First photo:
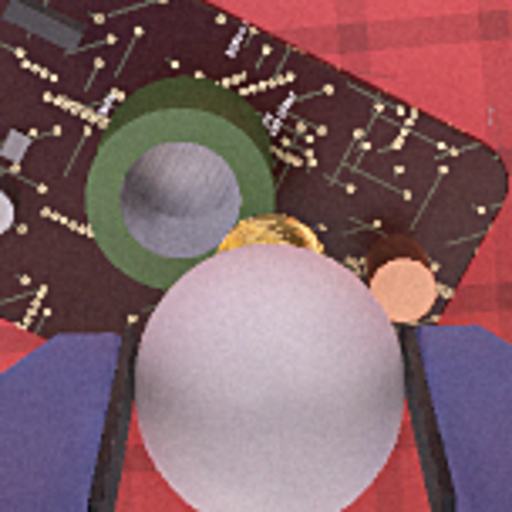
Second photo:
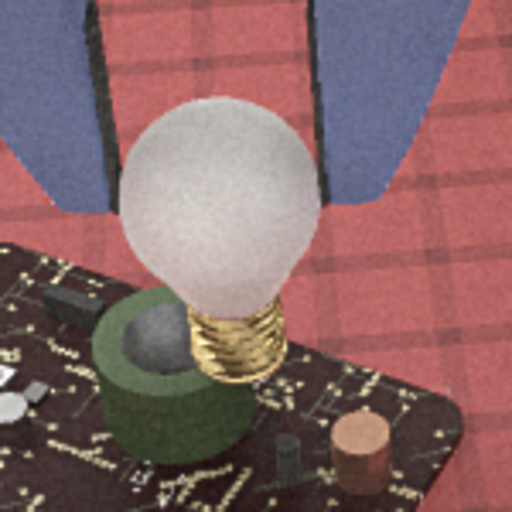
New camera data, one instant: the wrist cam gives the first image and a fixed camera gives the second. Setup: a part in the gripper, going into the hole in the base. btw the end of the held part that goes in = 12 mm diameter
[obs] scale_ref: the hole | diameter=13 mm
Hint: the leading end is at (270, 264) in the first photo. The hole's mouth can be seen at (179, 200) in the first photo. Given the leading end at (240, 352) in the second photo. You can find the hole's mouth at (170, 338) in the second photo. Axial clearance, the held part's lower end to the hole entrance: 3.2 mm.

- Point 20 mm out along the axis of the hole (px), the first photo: (168, 273)
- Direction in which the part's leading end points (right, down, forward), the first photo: [0.00, -0.15, 0.99]
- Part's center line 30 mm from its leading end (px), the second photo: (217, 175)
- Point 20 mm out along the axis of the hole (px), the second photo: (154, 224)
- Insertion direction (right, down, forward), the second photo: [0.02, 0.75, 0.67]
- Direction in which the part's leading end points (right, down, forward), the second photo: [0.03, 0.74, 0.67]
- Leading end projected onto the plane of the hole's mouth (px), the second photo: (242, 369)
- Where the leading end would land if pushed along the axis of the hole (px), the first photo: (270, 252)

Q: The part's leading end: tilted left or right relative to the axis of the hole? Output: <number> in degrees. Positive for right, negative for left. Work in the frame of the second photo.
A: 1

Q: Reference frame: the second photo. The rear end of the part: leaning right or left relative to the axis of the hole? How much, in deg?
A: Left, 1°

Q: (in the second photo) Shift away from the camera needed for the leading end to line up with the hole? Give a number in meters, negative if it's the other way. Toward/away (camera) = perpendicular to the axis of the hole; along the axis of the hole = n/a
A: 0.0074

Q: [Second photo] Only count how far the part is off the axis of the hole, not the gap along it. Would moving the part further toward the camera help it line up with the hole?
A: No

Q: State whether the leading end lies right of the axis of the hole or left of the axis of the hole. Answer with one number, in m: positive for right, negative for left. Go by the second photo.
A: 0.0087

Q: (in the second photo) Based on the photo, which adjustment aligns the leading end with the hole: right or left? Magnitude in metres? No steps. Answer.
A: Left, 0.0087 m
